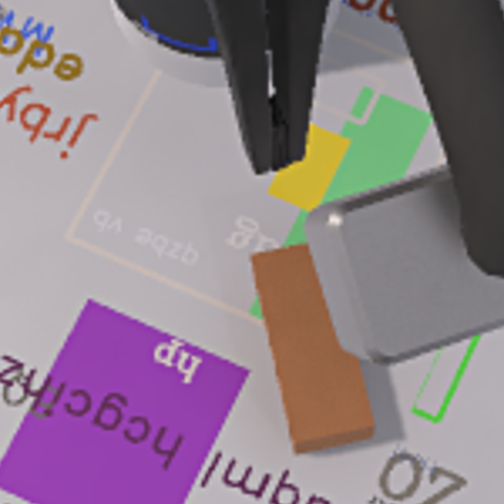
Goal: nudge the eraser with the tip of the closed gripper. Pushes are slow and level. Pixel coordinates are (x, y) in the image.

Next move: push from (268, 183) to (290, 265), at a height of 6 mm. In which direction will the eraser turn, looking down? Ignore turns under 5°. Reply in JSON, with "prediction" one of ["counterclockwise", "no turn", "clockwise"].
{"prediction": "no turn"}
